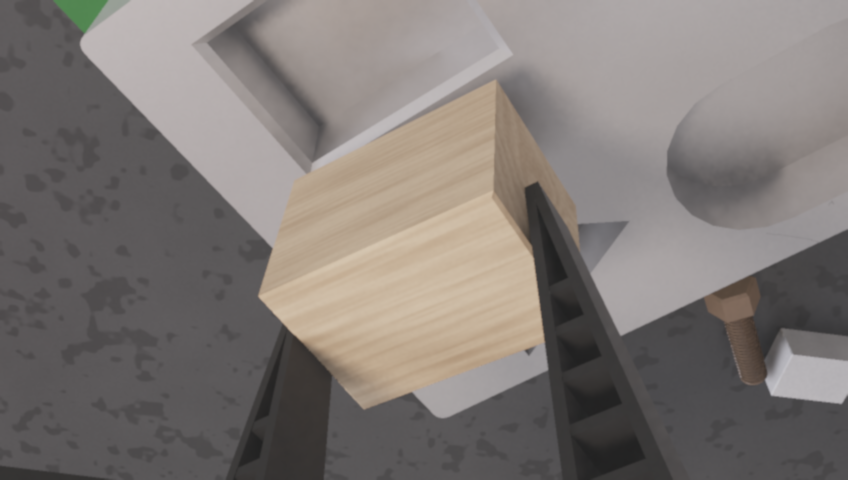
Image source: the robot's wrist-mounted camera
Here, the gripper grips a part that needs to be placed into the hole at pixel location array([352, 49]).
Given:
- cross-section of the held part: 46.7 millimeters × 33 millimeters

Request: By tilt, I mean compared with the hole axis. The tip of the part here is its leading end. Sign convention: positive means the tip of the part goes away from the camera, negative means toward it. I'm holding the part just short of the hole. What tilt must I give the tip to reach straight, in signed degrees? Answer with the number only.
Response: 2.8

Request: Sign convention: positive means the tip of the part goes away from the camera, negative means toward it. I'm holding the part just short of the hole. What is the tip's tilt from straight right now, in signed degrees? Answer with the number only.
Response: -2.8

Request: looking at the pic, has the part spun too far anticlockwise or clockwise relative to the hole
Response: clockwise

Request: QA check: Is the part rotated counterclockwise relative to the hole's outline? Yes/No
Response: No

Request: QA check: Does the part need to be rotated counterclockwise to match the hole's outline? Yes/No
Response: Yes

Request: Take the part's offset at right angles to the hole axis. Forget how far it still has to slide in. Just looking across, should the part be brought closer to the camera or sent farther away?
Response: closer

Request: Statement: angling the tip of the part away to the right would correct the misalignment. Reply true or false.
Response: false

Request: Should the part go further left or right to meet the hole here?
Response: left

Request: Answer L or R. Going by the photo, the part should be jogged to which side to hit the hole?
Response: L

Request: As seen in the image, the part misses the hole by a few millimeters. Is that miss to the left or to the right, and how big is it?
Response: To the right, 18 mm
